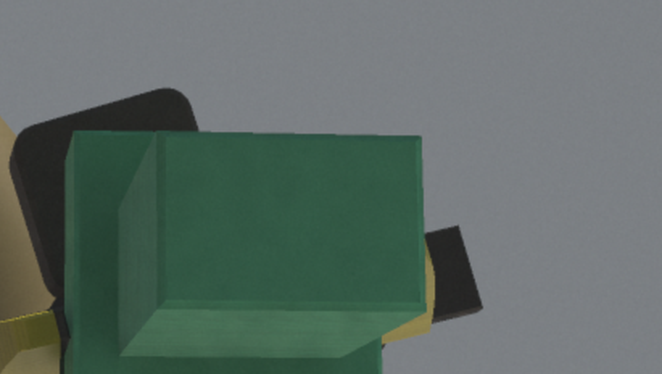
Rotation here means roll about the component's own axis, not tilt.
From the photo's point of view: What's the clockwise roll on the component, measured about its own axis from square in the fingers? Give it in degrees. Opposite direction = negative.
+14
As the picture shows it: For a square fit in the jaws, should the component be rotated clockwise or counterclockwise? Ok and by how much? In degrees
counterclockwise, 14°
